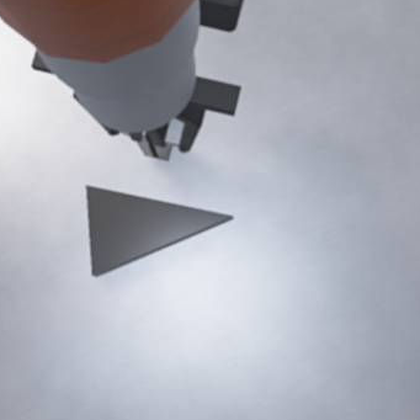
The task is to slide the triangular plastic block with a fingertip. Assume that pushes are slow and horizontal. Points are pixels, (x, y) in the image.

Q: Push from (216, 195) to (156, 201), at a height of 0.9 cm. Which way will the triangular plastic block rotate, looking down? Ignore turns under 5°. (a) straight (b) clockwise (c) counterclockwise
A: a
